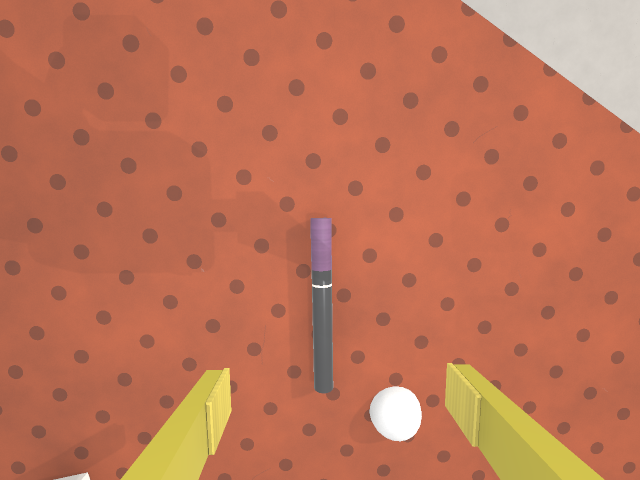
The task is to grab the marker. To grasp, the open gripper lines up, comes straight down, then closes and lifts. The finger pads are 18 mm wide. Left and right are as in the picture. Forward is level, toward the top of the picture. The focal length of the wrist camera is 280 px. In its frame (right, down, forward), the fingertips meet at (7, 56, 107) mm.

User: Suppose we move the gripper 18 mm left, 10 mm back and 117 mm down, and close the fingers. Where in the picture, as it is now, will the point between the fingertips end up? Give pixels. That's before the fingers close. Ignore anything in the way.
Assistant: (302, 305)

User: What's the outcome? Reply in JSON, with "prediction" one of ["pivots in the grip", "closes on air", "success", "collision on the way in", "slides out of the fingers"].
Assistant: {"prediction": "success"}

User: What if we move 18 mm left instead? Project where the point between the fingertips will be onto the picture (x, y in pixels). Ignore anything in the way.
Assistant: (293, 387)

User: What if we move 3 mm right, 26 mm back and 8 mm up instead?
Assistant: (349, 468)

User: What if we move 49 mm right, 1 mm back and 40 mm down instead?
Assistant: (424, 337)

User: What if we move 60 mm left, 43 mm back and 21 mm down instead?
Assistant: (205, 446)

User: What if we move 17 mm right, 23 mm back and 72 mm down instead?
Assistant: (354, 348)

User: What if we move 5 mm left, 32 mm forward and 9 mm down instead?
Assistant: (326, 297)

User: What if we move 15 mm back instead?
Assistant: (338, 423)
